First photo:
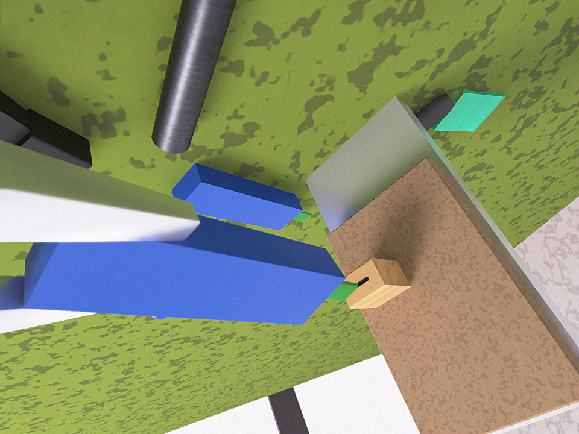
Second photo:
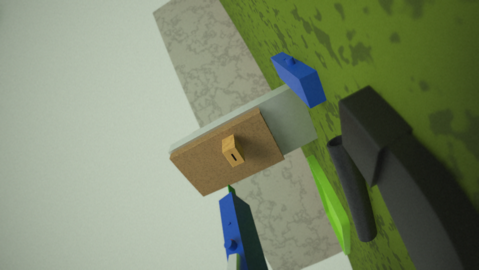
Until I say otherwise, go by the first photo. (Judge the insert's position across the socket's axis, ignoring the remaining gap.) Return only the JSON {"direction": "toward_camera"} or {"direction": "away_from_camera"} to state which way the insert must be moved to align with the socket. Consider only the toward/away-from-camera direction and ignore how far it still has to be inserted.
{"direction": "away_from_camera"}
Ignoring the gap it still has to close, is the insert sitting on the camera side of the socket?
Yes
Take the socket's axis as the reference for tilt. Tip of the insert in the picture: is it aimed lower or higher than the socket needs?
lower
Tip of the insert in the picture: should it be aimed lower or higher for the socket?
higher
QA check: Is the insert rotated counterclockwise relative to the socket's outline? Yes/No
Yes
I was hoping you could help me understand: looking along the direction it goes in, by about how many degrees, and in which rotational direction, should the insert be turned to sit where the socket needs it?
12° clockwise
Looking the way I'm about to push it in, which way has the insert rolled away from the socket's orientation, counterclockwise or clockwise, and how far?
Counterclockwise, 12°.
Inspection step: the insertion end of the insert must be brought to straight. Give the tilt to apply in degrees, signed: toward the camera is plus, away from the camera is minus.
-3°
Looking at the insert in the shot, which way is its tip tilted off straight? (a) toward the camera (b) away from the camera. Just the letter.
a
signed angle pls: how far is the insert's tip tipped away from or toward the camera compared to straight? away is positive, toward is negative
-3°
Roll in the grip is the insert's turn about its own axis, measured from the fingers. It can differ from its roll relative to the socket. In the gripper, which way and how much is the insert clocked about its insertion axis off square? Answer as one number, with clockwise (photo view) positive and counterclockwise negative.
-12°
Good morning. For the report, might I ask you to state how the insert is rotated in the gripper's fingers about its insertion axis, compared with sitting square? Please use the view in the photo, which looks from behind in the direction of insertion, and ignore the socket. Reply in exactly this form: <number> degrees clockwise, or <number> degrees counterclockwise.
12 degrees counterclockwise
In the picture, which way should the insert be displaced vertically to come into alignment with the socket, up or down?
Up
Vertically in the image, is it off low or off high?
Low
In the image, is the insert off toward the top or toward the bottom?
Bottom
